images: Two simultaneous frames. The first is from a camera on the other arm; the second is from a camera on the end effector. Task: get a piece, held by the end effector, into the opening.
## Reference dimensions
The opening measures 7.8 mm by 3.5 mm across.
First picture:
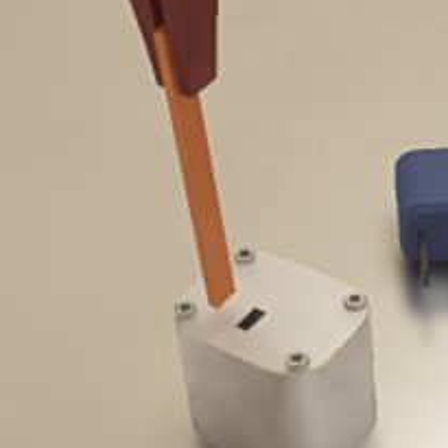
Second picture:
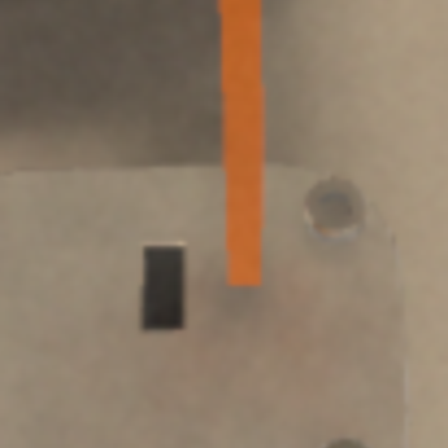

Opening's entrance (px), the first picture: (250, 319)
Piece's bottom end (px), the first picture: (222, 299)
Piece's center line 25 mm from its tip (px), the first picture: (206, 217)
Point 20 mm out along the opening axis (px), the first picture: (242, 253)
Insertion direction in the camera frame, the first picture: [0.14, 0.82, 0.56]
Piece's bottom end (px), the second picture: (245, 249)
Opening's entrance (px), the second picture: (163, 286)
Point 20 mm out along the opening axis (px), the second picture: (147, 168)
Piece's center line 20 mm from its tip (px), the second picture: (243, 119)
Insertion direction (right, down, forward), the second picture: [-0.01, 0.55, 0.84]
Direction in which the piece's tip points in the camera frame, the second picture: [-0.03, 0.57, 0.82]
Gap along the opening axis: 3.8 mm
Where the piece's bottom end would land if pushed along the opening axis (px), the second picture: (246, 270)
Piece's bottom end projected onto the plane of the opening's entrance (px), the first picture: (224, 311)
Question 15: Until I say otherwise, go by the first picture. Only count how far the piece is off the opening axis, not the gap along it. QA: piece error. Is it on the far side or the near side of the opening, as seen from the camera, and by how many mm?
Far side, 3.9 mm
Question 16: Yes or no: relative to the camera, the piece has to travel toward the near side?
Yes
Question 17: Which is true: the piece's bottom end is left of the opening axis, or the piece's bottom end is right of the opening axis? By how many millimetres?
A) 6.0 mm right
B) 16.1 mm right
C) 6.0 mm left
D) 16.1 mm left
C
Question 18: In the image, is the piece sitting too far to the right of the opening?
No
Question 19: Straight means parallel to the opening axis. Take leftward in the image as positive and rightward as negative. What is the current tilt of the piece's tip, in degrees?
-2°
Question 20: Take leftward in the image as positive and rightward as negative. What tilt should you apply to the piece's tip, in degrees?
2°
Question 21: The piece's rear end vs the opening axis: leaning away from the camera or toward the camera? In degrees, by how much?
0°
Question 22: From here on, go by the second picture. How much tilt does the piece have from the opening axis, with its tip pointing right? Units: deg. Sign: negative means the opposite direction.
-1
